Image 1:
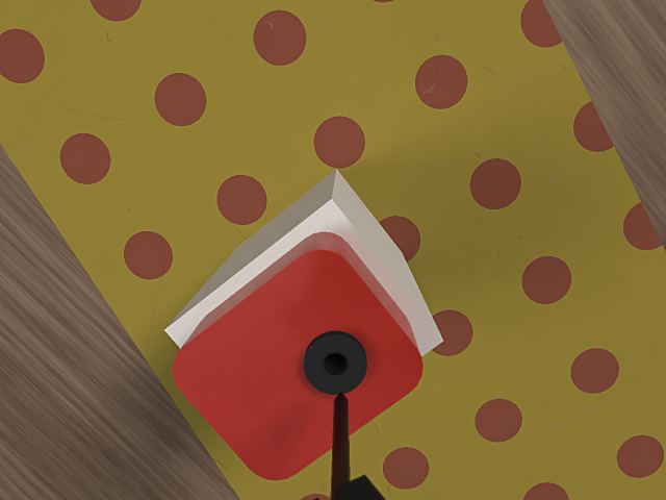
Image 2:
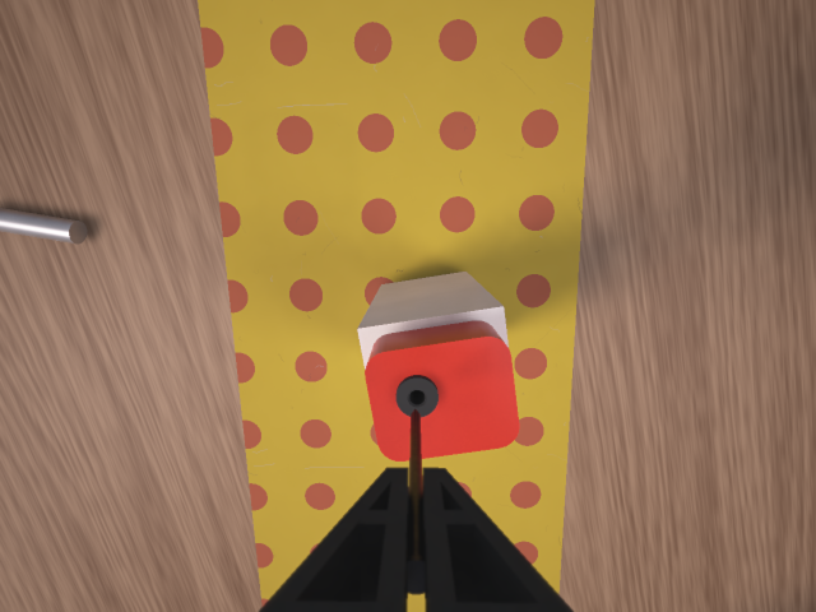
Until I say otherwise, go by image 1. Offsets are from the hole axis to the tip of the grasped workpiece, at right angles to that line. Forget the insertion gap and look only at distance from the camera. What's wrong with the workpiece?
Too far from the camera.
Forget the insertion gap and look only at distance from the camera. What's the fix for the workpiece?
Move it toward the camera.
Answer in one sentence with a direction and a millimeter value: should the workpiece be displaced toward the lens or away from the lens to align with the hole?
It should be displaced 1.1 mm toward the lens.
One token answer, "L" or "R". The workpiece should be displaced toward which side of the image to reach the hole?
L
